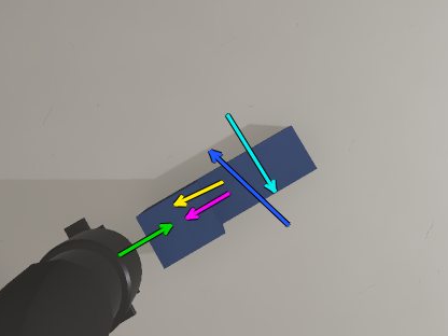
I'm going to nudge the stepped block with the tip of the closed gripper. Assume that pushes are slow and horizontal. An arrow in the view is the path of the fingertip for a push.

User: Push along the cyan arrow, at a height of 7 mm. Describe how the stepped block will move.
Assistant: It slides, and turns clockwise by about 35° (seen from above).
